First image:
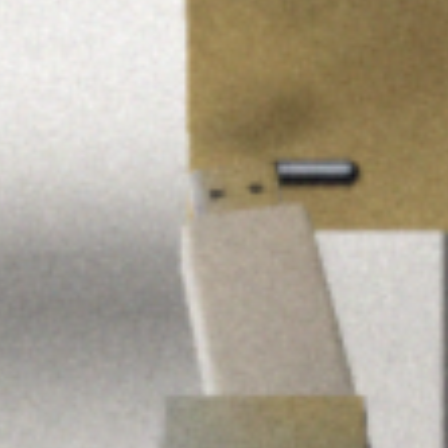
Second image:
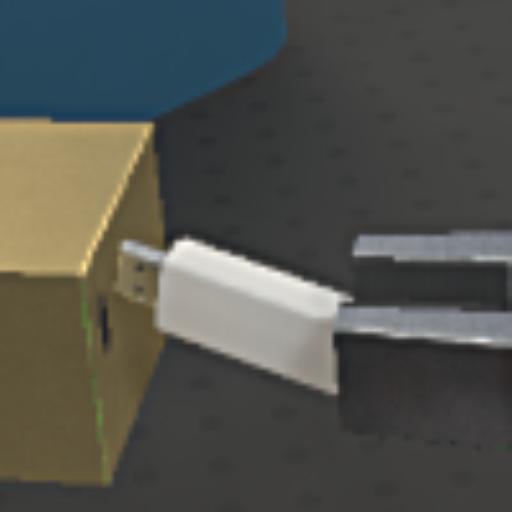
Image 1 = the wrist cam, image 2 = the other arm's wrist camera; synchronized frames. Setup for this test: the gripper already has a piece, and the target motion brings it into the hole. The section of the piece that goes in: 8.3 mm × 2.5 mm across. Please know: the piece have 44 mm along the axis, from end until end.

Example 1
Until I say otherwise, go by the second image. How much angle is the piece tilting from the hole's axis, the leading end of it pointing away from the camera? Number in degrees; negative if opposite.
6
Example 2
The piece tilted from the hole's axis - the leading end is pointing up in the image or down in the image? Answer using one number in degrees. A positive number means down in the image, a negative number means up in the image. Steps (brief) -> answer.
Leading end at [121, 266]
20 mm back along its center line: [259, 315]
If it were straight, that would be at [270, 271]
The difference has a component of 45.1 px down in the image
At about 7.79 px/mm, that's 45.1 / 7.79 = 5.8 mm
Its tail end leans asin(5.8 / 20) = 17° that way, so its leading end points up in the image
Final answer: -17
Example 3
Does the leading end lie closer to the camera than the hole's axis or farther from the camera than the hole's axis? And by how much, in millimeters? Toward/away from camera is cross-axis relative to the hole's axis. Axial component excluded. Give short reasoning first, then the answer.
The second image: leading end at [121, 266], hole at [104, 323]
The first image: leading end at [230, 172], hole at [313, 173]
Let g be the gap along the axis, d the offset away from the second image's camera, and s the offset downward in the second image
s ≈ -7.7 mm
In the second image it looks 1.9 mm out along the axis: 0.97 g + 0.26 d = 1.9
In the first image it looks -0.4 mm out along the axis: 0.58 g - 0.66 d + 0.47 s = -0.4
Solving: g = 2.6 mm, d = -2.6 mm
Final answer: closer, 2.6 mm
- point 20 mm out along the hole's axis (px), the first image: [319, 316]
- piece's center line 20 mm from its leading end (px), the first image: [271, 357]
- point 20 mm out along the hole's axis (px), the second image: [252, 330]
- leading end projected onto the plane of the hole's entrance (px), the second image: [101, 265]
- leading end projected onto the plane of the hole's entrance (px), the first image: [230, 155]
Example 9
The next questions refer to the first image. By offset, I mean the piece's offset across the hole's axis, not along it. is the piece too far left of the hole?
yes
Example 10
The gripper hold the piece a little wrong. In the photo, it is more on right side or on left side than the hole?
Left side
